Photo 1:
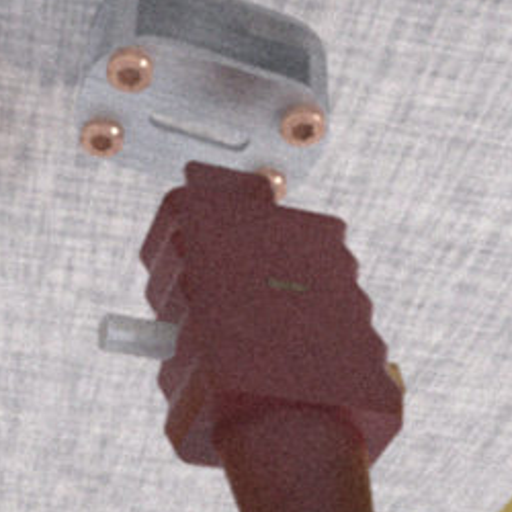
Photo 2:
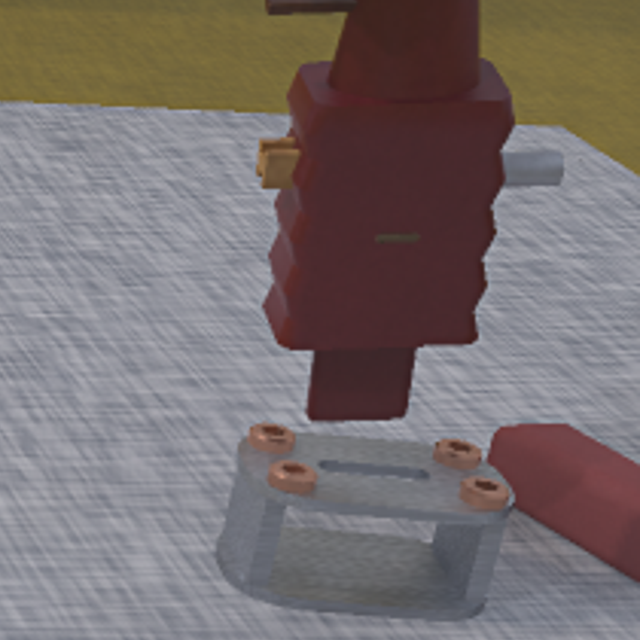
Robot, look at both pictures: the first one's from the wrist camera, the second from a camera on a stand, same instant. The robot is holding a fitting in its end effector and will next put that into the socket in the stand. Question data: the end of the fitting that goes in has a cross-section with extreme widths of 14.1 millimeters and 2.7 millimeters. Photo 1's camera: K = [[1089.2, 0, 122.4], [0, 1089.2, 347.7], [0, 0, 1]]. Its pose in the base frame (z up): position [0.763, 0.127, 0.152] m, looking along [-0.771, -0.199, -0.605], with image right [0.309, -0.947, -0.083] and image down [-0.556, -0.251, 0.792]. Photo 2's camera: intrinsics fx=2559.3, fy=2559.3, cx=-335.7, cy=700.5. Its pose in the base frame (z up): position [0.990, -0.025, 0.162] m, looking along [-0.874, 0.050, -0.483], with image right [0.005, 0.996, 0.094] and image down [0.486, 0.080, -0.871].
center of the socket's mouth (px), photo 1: [200, 129]
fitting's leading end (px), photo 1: [226, 174]
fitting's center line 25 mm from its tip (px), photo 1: [254, 292]
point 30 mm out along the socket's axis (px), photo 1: [191, 278]
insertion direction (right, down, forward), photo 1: [0.08, -0.79, 0.60]
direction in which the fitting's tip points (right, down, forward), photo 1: [-0.09, -0.73, 0.67]
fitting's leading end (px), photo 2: [355, 416]
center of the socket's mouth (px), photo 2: [374, 470]
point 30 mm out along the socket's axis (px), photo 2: [424, 268]
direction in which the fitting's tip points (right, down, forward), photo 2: [0.04, 0.80, 0.60]
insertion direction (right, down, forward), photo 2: [-0.09, 0.87, 0.48]
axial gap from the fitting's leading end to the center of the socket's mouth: 7.9 mm
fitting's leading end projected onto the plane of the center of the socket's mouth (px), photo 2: [343, 467]
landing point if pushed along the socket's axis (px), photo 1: [227, 138]
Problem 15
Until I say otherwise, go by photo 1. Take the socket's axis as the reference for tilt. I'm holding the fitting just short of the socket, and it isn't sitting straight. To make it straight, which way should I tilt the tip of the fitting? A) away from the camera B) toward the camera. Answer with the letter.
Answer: B
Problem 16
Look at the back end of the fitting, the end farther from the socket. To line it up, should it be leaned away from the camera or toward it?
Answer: Away
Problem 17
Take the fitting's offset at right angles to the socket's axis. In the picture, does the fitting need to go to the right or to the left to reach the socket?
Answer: It needs to go to the left.
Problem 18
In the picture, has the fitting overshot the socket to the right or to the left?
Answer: It has overshot to the right.
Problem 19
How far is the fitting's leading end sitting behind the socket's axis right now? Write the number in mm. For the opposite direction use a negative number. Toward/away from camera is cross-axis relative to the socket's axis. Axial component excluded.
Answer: 1.6
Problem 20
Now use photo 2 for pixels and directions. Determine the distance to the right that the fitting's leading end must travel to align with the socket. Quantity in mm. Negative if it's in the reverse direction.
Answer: 4.3
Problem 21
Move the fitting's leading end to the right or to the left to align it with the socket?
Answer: right
